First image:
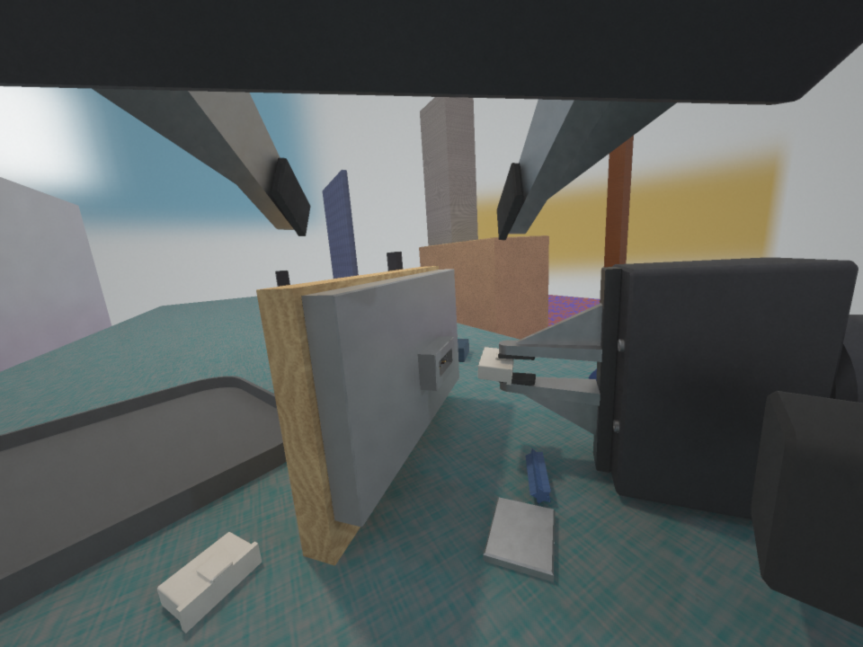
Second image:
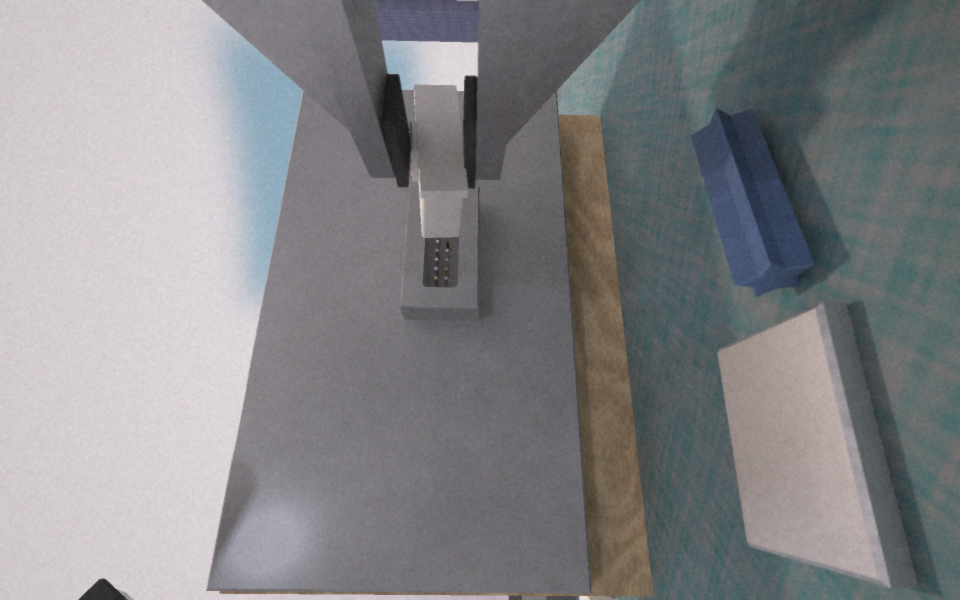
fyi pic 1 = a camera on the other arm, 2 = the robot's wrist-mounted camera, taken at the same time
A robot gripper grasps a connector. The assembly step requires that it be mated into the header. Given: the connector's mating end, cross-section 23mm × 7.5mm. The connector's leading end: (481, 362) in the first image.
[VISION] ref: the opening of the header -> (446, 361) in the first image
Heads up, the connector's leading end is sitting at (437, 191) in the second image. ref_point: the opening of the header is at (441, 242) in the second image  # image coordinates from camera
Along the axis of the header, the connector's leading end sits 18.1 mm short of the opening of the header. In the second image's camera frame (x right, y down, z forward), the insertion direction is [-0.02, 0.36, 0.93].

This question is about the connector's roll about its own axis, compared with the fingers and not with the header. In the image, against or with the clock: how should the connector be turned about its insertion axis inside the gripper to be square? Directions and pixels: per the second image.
with the clock
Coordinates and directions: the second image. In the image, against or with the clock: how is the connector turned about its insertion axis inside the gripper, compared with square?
against the clock
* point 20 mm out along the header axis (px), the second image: (436, 193)
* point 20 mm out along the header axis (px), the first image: (484, 363)
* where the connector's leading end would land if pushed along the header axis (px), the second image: (442, 235)
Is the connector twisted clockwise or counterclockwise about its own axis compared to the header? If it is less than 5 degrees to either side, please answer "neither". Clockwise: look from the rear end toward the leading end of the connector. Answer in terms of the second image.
counterclockwise
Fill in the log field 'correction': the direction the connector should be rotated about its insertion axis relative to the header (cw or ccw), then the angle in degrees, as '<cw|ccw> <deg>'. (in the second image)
cw 6
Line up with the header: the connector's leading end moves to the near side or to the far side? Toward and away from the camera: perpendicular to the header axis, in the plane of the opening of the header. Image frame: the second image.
near side
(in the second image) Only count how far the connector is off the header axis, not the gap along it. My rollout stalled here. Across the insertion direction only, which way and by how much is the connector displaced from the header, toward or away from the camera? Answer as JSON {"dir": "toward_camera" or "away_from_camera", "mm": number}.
{"dir": "away_from_camera", "mm": 2}
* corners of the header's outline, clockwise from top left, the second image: (427, 201), (460, 202), (457, 287), (422, 287)
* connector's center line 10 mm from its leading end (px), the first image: (501, 364)
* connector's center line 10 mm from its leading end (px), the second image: (438, 157)
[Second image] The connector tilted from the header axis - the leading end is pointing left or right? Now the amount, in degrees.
6 degrees left
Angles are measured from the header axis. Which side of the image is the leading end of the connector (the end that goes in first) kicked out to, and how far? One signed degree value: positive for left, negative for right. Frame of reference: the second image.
6°
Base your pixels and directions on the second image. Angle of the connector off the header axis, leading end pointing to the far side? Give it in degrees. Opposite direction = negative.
-2
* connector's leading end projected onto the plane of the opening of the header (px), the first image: (447, 360)
